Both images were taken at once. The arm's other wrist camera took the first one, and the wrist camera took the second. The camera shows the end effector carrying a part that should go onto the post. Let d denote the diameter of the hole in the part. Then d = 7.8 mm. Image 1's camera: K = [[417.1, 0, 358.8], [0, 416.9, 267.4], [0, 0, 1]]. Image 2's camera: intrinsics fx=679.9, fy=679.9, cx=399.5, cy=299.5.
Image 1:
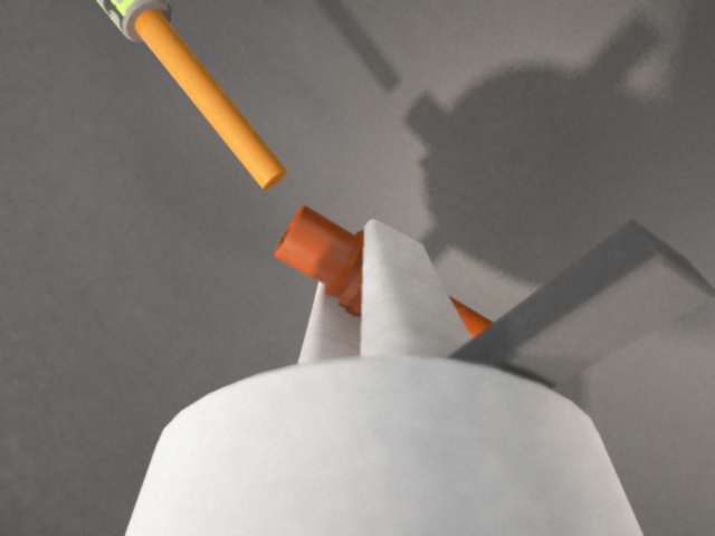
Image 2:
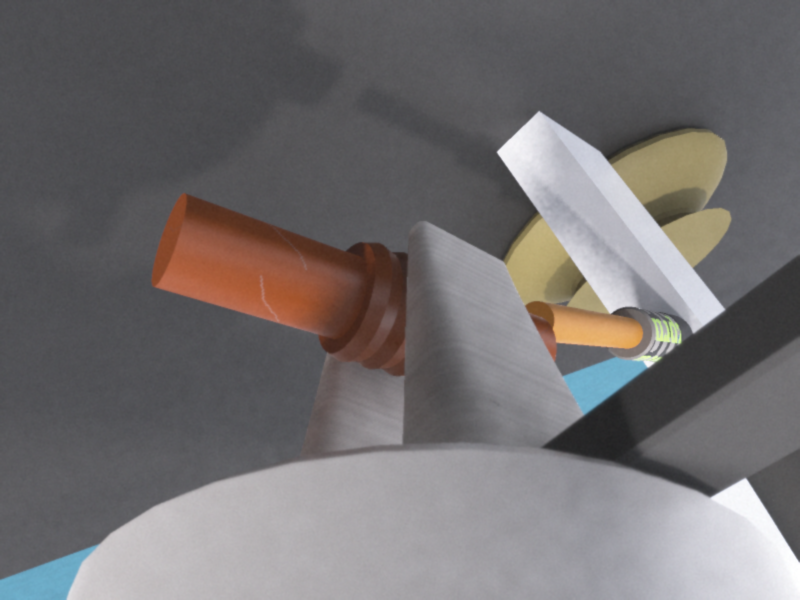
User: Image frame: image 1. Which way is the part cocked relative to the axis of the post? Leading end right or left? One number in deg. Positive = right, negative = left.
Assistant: -21.2

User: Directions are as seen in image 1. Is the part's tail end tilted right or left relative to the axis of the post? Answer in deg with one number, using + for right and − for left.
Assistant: 21.2

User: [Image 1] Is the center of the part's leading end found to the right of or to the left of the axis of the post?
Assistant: Left

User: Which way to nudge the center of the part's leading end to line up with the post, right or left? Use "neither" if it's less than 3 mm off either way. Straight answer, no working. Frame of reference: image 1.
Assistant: Right

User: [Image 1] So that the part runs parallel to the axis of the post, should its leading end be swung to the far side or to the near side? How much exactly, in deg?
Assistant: Far side, 12.6 deg

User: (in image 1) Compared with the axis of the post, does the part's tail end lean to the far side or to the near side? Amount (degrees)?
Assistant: Far side, 12.6 deg

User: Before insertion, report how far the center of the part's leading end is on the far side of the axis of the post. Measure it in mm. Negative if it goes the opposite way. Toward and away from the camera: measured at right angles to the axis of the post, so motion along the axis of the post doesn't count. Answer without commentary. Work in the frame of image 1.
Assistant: -6

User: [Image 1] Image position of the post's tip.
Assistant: (275, 180)

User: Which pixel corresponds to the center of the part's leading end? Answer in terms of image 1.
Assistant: (288, 230)

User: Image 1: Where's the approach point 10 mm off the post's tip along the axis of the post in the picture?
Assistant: (301, 213)

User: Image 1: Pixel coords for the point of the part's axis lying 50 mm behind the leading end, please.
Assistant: (460, 329)

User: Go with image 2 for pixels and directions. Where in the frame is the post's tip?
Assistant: (536, 320)

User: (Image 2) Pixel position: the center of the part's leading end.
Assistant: (527, 356)

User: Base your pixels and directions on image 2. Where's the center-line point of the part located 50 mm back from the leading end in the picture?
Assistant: (236, 261)

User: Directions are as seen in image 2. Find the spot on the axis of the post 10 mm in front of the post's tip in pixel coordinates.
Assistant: (509, 317)

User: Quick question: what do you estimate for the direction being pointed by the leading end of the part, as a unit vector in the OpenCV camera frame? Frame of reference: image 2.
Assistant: [0.83, 0.28, 0.48]

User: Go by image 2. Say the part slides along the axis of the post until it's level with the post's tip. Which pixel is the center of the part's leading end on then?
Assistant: (559, 358)

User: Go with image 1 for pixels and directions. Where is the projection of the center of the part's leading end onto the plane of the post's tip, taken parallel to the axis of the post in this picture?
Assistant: (254, 187)

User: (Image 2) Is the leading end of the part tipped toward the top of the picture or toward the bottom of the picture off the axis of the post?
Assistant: Down

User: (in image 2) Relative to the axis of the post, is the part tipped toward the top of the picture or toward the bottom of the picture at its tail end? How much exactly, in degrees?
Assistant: Up, 10.8 deg
